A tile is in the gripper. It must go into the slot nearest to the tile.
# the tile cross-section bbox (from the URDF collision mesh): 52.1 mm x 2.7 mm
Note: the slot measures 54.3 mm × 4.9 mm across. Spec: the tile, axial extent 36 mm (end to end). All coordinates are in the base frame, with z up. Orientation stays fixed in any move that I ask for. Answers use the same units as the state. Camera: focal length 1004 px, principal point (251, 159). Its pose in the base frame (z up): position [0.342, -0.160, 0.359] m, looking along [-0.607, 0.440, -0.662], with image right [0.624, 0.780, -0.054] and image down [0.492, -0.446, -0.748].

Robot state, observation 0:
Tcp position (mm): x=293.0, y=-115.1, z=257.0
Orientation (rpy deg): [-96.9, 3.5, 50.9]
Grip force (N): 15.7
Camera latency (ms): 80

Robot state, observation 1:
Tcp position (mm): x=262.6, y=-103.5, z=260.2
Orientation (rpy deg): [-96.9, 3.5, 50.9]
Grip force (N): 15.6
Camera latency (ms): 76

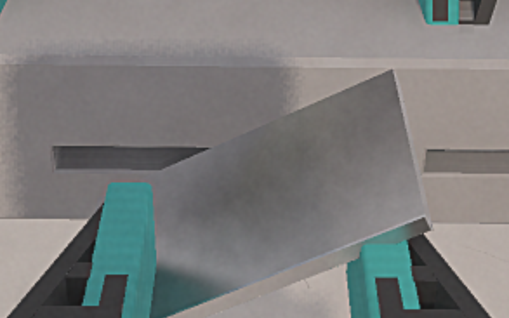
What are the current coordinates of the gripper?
x=262.6, y=-103.5, z=260.2
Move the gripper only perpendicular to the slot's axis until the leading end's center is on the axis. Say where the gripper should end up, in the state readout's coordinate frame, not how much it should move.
x=259.7, y=-109.6, z=249.0
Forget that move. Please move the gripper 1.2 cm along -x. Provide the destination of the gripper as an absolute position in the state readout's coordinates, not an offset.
x=250.6, y=-103.5, z=260.2
